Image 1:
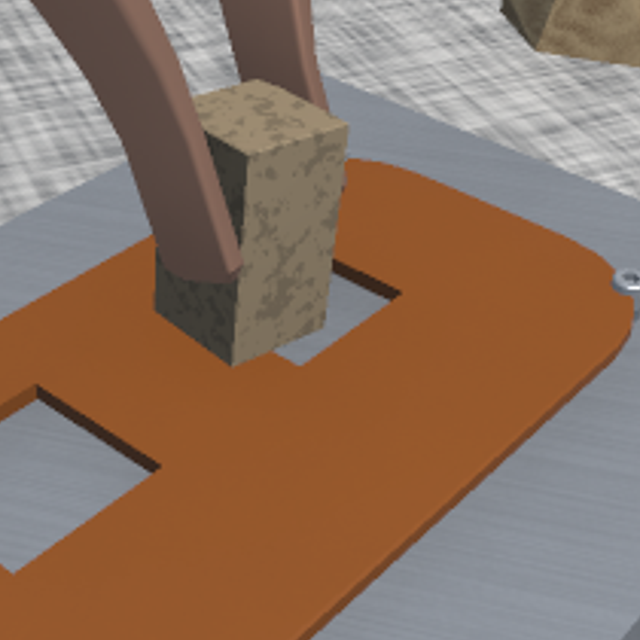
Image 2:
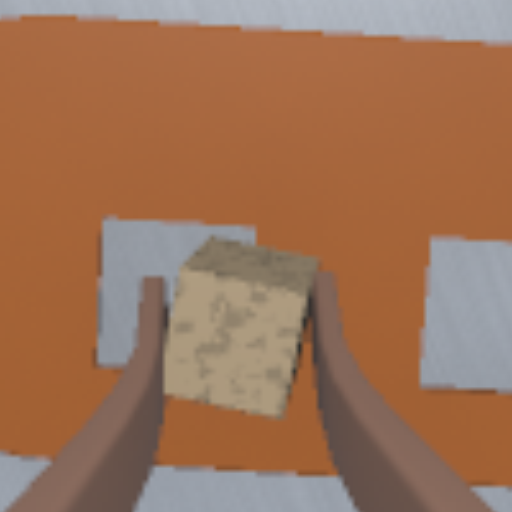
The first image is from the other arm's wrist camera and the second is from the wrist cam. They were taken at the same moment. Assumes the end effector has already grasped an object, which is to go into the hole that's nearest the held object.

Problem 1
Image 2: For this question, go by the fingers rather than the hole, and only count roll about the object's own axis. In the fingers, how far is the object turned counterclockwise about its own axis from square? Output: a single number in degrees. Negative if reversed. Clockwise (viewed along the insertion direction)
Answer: -12
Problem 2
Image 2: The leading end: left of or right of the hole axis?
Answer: right
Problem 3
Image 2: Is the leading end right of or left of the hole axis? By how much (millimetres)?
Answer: right, 11.4 mm
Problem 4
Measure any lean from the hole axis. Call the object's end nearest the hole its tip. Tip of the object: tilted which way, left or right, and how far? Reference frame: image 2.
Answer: 5° to the right
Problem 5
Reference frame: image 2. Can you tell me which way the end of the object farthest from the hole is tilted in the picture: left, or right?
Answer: Left
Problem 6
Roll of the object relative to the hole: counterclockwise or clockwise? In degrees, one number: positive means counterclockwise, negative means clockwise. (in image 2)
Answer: -7
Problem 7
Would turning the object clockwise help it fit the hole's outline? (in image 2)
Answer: No.
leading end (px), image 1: (239, 320)
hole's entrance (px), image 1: (290, 295)
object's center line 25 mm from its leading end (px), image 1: (253, 142)
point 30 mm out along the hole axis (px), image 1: (296, 93)
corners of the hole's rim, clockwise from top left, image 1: (176, 298), (282, 233), (403, 292), (300, 366)
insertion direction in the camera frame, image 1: [-0.02, 0.78, 0.63]
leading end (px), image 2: (255, 300)
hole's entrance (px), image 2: (175, 298)
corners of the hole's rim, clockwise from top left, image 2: (101, 217), (256, 227), (247, 378), (95, 368)
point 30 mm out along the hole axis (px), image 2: (158, 346)
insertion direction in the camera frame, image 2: [0.01, -0.16, 0.99]
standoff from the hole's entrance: 2.4 mm
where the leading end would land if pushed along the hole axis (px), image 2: (255, 297)
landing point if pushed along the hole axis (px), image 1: (239, 335)
